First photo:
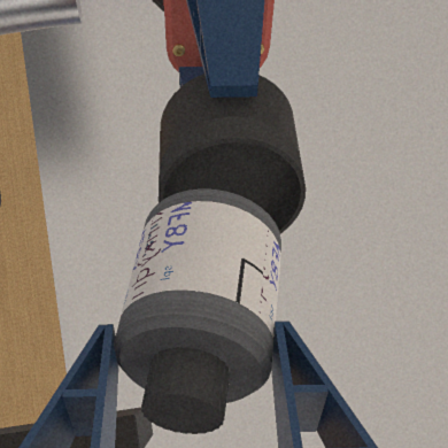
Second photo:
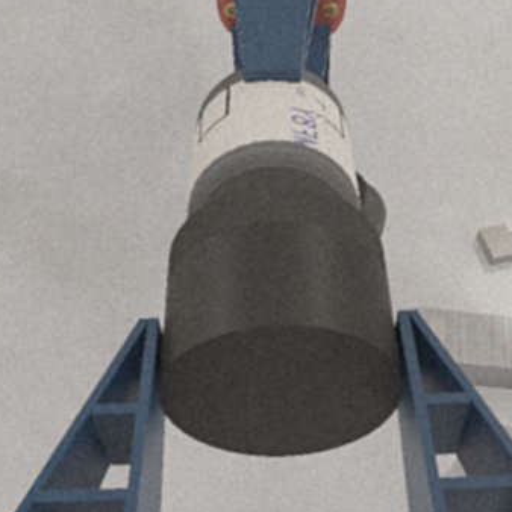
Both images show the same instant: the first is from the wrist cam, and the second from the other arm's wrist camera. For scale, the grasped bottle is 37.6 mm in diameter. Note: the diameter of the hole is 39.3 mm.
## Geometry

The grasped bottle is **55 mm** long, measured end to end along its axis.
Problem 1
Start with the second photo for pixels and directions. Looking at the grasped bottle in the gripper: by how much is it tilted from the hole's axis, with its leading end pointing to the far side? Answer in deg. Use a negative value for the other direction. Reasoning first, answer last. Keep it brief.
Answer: Leading end at (274, 233)
50 mm back along its center line: (271, 116)
If it were straight, that would be at (270, 89)
The difference has a component of 25.5 px to the far side
At about 3.28 px/mm, that's 25.5 / 3.28 = 7.8 mm
Its back end leans asin(7.8 / 50) = 9° that way, so its leading end points to the near side
Final answer: -9

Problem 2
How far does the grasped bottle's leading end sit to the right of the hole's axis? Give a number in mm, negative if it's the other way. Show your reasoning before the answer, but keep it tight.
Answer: Leading end at (274, 233), hole at (276, 265)
Gap along the axis ≈ 14.3 mm
Pushed straight in, it lands at (276, 285)
Its miss has a component of 1.4 px left
Scale that way ≈ 5.01 px/mm
Offset = 1.4 / 5.01 = 0.3 mm
Final answer: -0.3

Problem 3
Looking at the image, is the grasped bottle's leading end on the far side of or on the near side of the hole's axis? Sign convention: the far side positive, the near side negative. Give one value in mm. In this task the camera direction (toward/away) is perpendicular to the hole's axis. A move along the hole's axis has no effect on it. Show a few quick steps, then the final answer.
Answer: The second photo: leading end at (274, 233), hole at (276, 265)
The first photo: leading end at (212, 237), hole at (231, 199)
Let g be the gap along the axis, d the offset away from the second photo's camera, and s the offset to the right in the second photo
s ≈ -0.3 mm
In the second photo it looks 6.7 mm out along the axis: 0.74 g - 0.67 d = 6.7
In the first photo it looks -5.9 mm across the axis (right is positive): -1.0 d + 0.09 s = -5.9
Solving: g = 14.4 mm, d = 5.9 mm
Final answer: 5.9

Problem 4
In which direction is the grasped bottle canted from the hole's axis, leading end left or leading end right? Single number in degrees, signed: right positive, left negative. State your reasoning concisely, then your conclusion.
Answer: Leading end at (274, 233)
50 mm back along its center line: (271, 116)
If it were straight, that would be at (270, 89)
The difference has a component of 0.2 px right
At about 3.94 px/mm, that's 0.2 / 3.94 = 0.1 mm
Its back end leans asin(0.1 / 50) = 0° that way
Final answer: 0
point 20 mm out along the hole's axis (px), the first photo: (235, 251)
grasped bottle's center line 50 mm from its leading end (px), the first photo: (185, 396)
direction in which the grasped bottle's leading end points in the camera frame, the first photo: [0.14, -0.82, 0.56]
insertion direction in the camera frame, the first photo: [-0.02, -0.83, 0.56]
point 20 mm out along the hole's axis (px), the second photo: (274, 194)
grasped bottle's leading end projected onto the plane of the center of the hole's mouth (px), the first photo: (211, 200)
